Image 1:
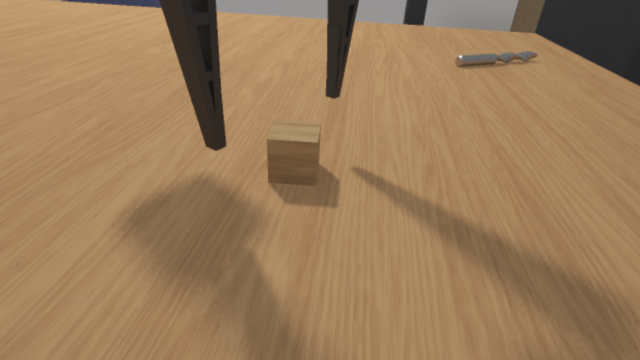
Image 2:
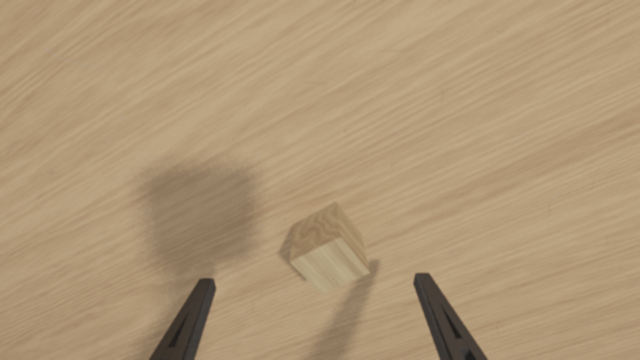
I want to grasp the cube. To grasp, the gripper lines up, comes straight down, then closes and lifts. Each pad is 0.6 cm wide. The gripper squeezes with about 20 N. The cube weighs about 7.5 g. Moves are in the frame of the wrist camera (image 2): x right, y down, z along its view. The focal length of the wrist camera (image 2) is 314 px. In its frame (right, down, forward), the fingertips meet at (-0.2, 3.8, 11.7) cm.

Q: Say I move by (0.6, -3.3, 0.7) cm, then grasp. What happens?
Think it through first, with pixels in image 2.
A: Open fingertips: (237, 193) and (424, 189)
Their height above the table: 0.9 cm
Way in: clear.
Between the pads: nothing. They close 0.8 cm to the side of it.
Answer: The fingers miss it, and close on air.
